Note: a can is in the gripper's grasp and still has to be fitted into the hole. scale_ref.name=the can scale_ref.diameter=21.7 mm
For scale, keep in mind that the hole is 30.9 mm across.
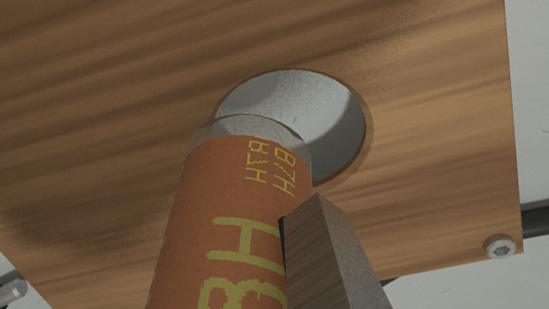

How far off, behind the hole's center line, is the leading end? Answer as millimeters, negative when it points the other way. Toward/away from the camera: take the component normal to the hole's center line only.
-5.4
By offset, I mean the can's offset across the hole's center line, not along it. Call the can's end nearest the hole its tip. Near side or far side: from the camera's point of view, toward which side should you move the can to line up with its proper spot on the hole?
Far side
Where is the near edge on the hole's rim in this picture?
[285, 73]
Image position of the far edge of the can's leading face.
[253, 184]
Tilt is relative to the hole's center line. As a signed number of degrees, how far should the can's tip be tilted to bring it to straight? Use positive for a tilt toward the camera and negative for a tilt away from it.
-6°
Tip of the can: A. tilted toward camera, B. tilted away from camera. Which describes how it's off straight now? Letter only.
A
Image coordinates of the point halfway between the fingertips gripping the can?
[228, 274]
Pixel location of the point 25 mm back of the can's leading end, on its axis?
[233, 287]
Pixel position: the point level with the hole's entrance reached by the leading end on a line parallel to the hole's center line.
[248, 120]
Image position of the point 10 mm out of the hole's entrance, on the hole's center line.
[293, 174]
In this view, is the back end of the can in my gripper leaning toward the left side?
Yes
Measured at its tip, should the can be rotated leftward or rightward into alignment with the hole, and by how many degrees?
Leftward, 6°
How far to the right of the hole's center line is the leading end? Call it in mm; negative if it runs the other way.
-7.6
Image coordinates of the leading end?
[249, 151]
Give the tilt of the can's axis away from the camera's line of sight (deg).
47°
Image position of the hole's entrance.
[288, 139]
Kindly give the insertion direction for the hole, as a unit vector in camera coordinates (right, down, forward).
[0.03, -0.51, 0.86]
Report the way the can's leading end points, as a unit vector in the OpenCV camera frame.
[0.13, -0.60, 0.79]
